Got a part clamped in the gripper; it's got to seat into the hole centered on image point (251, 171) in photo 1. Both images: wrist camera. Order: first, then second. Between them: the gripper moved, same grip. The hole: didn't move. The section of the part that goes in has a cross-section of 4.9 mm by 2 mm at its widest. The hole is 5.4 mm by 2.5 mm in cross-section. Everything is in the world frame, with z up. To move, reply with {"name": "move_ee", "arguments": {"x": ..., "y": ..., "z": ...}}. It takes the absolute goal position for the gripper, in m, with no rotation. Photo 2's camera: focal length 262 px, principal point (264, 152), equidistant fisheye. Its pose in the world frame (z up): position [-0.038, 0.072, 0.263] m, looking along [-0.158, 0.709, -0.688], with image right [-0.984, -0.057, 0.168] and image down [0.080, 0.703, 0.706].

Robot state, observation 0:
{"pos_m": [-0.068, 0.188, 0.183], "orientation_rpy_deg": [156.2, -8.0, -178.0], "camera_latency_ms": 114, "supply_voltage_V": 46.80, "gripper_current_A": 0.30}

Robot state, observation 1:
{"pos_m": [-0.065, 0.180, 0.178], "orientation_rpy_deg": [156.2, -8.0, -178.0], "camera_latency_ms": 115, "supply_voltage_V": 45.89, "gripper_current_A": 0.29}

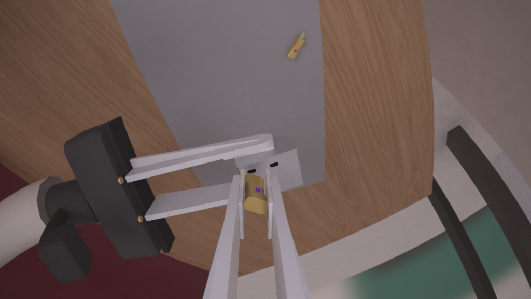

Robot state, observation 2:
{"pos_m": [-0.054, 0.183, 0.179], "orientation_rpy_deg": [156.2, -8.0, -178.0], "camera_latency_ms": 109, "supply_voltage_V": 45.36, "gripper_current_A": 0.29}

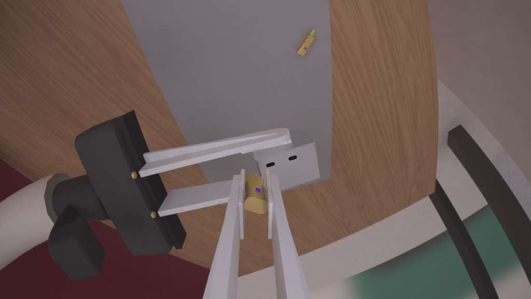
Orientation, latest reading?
[156.2, -8.0, -178.0]
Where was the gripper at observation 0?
[-0.068, 0.188, 0.183]
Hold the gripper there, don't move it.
{"name": "move_ee", "arguments": {"x": -0.054, "y": 0.183, "z": 0.179}}
